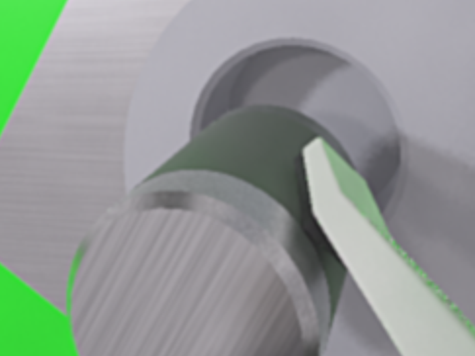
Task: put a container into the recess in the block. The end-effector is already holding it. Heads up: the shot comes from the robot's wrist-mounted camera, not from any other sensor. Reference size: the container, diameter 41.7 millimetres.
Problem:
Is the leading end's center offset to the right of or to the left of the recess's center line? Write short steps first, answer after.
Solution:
Leading end at (272, 192), recess at (294, 149)
Gap along the axis ≈ 12.7 mm
Pushed straight in, it lands at (284, 175)
Its miss has a component of 9.8 px to the left
Scale that way ≈ 3.99 px/mm
Offset = 9.8 / 3.99 = 2.5 mm
So: left
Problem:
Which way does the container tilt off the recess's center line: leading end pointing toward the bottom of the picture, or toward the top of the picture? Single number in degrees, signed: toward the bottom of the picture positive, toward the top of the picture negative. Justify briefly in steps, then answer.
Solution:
Leading end at (272, 192)
50 mm back along its center line: (195, 309)
If it were straight, that would be at (197, 296)
The difference has a component of 13.0 px toward the bottom of the picture
At about 6.24 px/mm, that's 13.0 / 6.24 = 2.1 mm
Its tail end leans asin(2.1 / 50) = 2° that way, so its leading end points toward the top of the picture
So: -2
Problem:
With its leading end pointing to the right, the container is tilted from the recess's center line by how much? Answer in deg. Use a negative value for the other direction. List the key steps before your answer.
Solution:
Leading end at (272, 192)
50 mm back along its center line: (195, 309)
If it were straight, that would be at (197, 296)
The difference has a component of 2.0 px to the left
At about 5.96 px/mm, that's 2.0 / 5.96 = 0.3 mm
Its tail end leans asin(0.3 / 50) = 0° that way
So: 0
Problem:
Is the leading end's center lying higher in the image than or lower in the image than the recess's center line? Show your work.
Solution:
Leading end at (272, 192), recess at (294, 149)
Gap along the axis ≈ 12.7 mm
Pushed straight in, it lands at (284, 175)
Its miss has a component of 26.7 px toward the bottom of the picture
Scale that way ≈ 4.05 px/mm
Offset = 26.7 / 4.05 = 6.6 mm
So: lower
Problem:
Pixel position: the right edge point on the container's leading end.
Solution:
(354, 201)
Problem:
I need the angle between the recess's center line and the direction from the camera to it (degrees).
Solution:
20 degrees
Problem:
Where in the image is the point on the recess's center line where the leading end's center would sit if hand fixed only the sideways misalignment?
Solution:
(282, 164)
